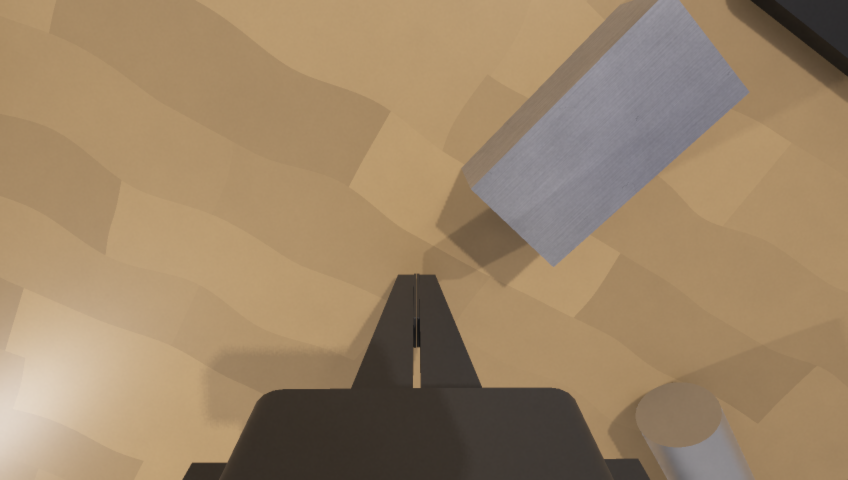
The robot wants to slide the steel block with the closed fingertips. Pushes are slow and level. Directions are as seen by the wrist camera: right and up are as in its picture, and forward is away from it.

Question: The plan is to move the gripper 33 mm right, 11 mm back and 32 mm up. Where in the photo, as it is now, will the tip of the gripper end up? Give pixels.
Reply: (508, 197)

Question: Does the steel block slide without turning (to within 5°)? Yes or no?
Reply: Yes

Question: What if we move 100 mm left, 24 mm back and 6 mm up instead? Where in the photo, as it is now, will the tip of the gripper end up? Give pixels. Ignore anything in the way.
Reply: (108, 276)
